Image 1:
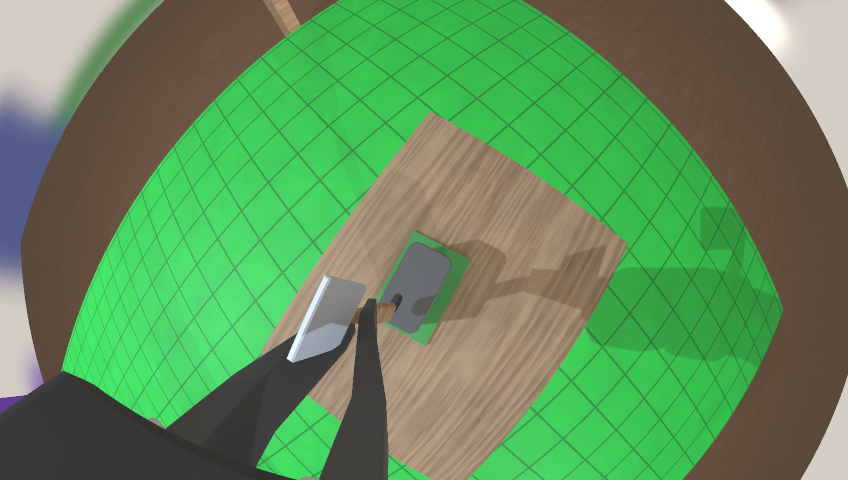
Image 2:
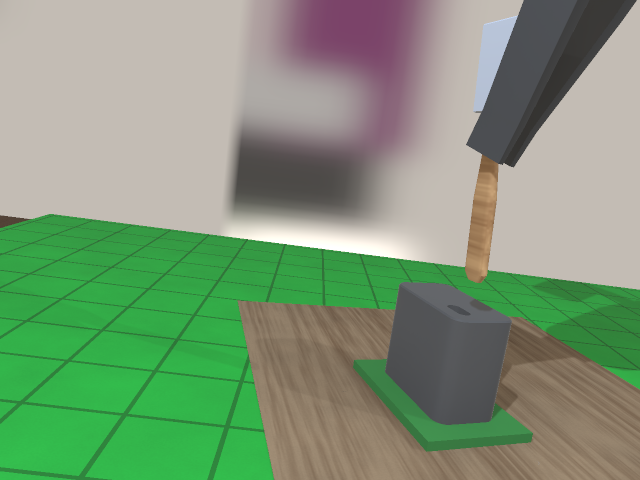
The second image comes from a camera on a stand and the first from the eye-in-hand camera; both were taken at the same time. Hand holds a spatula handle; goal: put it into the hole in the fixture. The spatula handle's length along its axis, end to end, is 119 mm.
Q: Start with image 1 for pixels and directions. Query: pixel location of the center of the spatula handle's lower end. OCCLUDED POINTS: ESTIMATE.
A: [390, 312]
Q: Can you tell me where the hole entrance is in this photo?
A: [395, 303]
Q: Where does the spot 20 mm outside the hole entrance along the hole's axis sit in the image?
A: [390, 304]
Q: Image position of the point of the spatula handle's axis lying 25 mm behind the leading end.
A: [381, 313]
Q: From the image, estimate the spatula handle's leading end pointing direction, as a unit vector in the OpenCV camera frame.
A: [0.11, 0.21, 0.97]
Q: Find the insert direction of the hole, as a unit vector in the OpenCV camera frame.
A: [0.06, 0.16, 0.99]
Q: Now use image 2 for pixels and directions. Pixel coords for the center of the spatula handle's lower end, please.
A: [474, 280]
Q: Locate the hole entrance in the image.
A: [458, 310]
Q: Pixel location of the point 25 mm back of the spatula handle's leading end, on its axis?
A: [481, 229]
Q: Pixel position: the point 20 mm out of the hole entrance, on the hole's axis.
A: [466, 271]
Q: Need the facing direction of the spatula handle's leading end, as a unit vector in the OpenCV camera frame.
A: [-0.07, 0.98, 0.19]
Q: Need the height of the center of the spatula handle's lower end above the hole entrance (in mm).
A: 16.7
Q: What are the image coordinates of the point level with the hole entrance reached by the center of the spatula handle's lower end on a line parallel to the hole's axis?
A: [468, 313]
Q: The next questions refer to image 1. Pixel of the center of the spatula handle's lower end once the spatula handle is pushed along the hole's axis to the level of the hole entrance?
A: [394, 310]
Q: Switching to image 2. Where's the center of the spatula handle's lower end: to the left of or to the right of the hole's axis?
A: Right
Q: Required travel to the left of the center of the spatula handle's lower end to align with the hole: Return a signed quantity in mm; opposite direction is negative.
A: 4.7
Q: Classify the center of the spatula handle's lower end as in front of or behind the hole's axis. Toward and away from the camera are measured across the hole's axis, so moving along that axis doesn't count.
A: In front
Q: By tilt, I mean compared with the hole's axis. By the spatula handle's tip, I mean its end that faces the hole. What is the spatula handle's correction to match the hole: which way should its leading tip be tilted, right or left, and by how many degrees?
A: Left, 4 degrees
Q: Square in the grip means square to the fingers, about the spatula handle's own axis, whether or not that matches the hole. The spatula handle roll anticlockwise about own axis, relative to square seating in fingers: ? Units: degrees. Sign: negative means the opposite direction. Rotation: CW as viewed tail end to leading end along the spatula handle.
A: -24
